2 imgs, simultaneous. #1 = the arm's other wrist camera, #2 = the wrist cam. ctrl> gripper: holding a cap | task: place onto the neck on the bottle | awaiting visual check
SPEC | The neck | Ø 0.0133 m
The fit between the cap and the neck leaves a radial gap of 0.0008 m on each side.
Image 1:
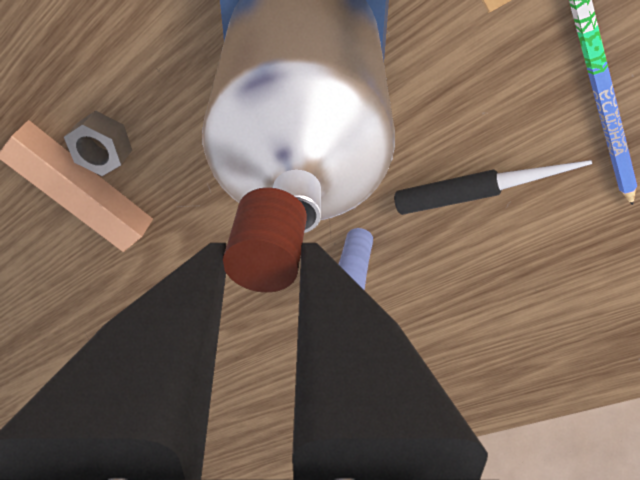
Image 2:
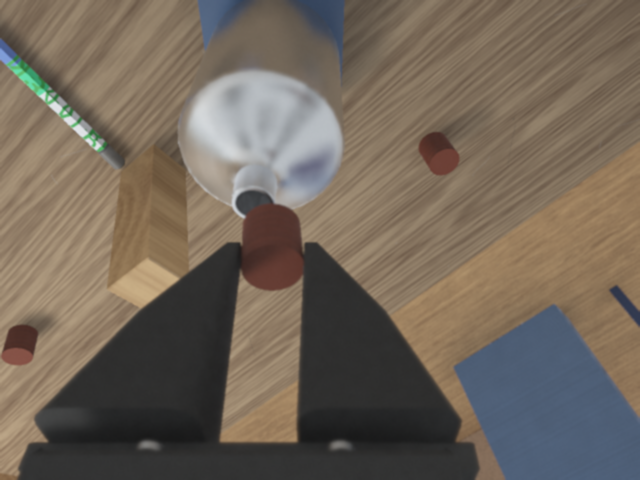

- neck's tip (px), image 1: (295, 215)
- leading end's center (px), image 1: (272, 213)
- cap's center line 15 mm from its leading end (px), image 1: (262, 256)
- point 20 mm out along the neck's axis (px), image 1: (293, 269)
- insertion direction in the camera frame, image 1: [0.00, -0.67, 0.74]
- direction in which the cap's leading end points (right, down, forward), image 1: [0.09, -0.69, 0.72]
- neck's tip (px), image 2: (253, 204)
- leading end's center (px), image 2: (271, 226)
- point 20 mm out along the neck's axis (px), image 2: (246, 249)
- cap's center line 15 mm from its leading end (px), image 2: (272, 259)
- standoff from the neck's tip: 5 mm
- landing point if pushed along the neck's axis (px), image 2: (272, 216)
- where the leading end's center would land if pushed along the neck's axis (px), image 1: (273, 201)
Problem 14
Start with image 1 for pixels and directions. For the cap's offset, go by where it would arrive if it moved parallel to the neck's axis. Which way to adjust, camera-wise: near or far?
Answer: Far.
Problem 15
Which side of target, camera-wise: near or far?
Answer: Near.
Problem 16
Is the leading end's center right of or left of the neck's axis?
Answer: left
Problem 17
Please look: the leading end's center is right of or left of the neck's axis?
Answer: left
